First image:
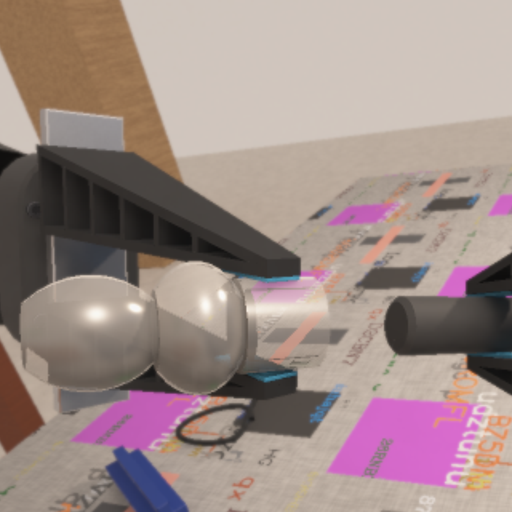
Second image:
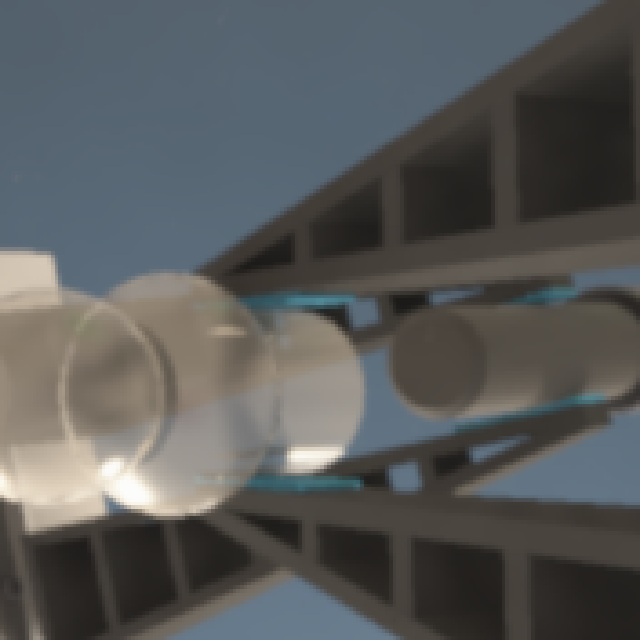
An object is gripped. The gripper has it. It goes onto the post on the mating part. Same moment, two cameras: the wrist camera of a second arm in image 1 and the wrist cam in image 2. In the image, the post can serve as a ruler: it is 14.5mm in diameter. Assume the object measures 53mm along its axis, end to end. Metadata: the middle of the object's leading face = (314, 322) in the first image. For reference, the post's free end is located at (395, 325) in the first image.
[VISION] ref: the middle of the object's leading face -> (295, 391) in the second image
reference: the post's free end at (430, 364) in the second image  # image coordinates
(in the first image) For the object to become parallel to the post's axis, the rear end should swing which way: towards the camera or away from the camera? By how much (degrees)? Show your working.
If it were straight, the object would be seen about 68° from end-on
It's seen about 70° from end-on
Its rear end leans 70 - 68 = 2° away from the camera, so its leading end points towards the camera
Final answer: 2 deg towards
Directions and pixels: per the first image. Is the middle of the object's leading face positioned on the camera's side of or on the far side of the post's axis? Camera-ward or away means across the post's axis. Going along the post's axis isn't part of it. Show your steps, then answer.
The first image: leading end at (314, 322), post at (395, 325)
The second image: leading end at (295, 391), post at (430, 364)
Let g be the gap along the axis, d the offset away from the first image's camera, and s the offset downward in the first image
s ≈ -1.1 mm
In the first image it looks 17.3 mm out along the axis: 0.87 g + 0.49 d = 17.3
In the second image it looks 15.7 mm out along the axis: 0.51 g - 0.85 d + 0.15 s = 15.7
Solving: g = 22.7 mm, d = -5.0 mm
Final answer: Camera's side
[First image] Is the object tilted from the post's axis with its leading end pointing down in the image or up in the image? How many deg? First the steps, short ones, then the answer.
Leading end at (314, 322)
50 mm back along its center line: (45, 335)
If it were straight, that would be at (45, 324)
The difference has a component of 11.4 px down in the image
At about 5.71 px/mm, that's 11.4 / 5.71 = 2.0 mm
Its rear end leans asin(2.0 / 50) = 2° that way, so its leading end points up in the image
Final answer: 2 deg up
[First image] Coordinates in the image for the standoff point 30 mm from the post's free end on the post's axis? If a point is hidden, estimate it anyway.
(273, 327)
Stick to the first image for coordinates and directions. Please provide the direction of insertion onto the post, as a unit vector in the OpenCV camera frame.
[0.88, 0.01, 0.48]
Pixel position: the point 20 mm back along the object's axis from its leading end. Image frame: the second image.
(190, 393)
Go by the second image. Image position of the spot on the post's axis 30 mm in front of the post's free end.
(290, 376)
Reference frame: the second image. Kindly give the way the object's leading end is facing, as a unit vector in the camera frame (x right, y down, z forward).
[0.72, 0.01, 0.69]
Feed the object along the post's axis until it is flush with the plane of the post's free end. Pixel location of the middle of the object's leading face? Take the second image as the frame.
(398, 381)
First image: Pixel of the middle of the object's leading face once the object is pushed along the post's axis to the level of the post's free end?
(406, 321)
